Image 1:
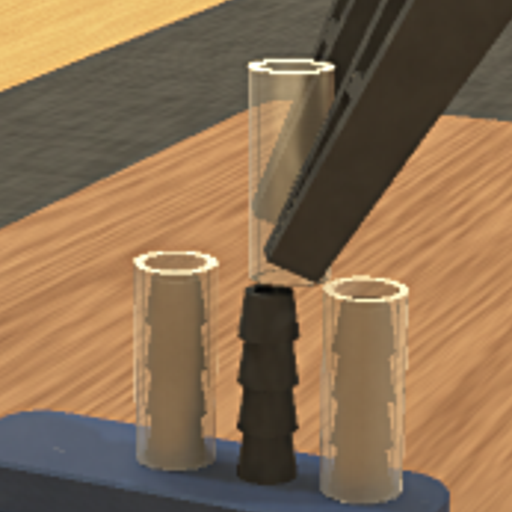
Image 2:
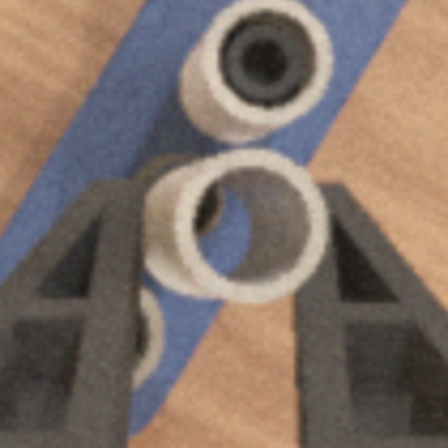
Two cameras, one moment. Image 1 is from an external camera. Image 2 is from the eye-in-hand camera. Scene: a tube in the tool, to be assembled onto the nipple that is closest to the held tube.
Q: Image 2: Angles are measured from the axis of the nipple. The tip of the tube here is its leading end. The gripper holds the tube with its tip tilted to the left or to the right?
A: The tip is tilted to the left.

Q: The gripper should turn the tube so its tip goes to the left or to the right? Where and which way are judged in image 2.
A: So the tip goes to the right.

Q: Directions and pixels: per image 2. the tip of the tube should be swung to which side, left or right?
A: right

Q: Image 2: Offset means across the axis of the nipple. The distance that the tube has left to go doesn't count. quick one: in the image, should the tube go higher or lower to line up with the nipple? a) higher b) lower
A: a

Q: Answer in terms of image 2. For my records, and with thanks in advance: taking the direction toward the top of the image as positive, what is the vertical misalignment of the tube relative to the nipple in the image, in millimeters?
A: -3 mm

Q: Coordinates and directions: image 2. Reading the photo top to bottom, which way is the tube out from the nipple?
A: Toward the bottom

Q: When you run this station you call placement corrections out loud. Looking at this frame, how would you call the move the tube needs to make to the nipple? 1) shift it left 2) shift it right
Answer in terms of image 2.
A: 1

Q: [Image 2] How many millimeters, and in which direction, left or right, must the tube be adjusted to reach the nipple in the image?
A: 2 mm, left

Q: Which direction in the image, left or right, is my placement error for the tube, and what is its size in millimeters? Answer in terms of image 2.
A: Right, 2 mm
